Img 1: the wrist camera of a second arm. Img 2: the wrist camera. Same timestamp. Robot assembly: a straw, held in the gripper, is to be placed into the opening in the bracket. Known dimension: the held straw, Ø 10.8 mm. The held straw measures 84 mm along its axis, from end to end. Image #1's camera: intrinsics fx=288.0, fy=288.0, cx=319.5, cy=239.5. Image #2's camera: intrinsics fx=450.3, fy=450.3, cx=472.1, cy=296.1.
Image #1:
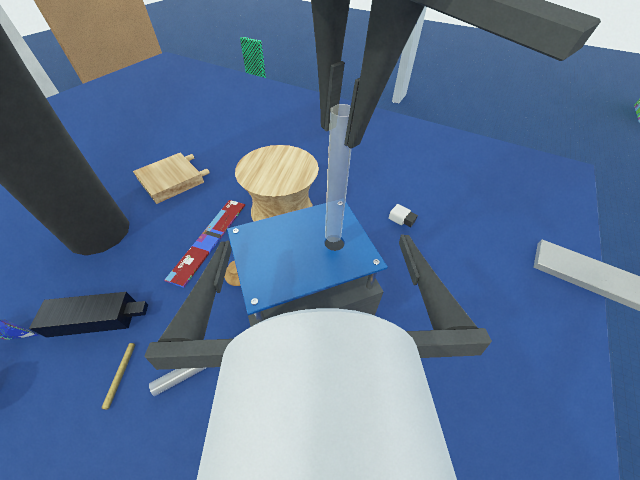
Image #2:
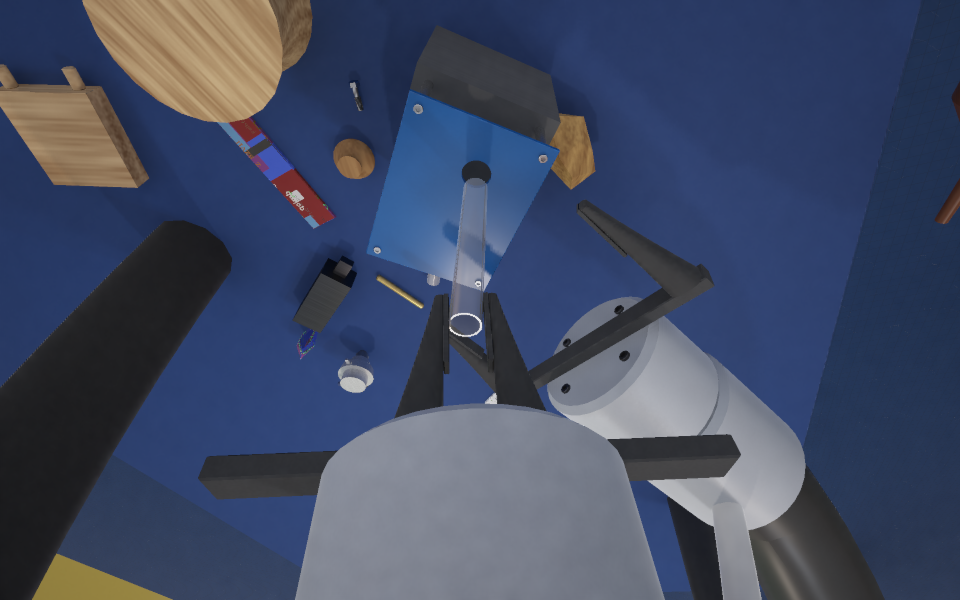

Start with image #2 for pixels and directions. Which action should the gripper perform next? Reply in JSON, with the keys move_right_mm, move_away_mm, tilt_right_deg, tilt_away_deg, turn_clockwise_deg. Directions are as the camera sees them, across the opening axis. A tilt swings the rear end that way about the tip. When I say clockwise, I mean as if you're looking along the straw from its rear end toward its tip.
{"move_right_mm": -0.4, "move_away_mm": -2.1, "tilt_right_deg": -1, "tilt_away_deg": -1, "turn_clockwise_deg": 0}
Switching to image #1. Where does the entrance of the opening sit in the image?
(334, 242)
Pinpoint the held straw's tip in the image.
(333, 235)
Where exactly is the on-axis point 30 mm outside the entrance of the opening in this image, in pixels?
(337, 211)
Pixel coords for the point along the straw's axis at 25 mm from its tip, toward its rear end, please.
(335, 208)
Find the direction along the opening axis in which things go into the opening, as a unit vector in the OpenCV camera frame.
[-0.01, 0.63, 0.77]
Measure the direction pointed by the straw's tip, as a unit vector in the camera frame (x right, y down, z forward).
[-0.01, 0.62, 0.79]
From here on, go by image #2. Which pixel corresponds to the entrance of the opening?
(476, 174)
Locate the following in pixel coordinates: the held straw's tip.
(475, 188)
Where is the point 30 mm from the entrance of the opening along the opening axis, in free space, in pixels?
(472, 208)
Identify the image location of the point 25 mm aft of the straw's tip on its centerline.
(473, 219)
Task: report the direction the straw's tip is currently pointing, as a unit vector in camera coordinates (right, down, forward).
[0.04, -0.68, 0.73]
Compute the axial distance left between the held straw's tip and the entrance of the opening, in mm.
9.2
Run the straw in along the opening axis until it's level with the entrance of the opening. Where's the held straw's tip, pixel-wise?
(476, 178)
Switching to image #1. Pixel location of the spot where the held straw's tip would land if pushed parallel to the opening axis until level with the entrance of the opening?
(332, 244)
